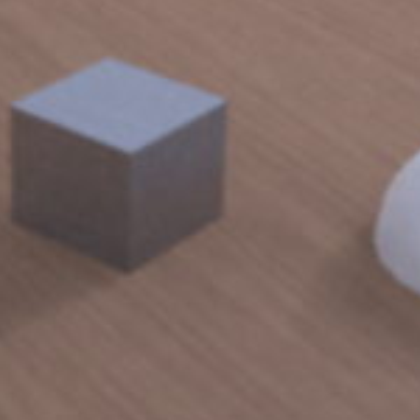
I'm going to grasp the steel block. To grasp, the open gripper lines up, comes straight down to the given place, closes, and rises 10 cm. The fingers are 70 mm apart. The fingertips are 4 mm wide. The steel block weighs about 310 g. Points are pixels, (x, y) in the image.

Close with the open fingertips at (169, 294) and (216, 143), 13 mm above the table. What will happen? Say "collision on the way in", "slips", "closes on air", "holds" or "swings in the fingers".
slips
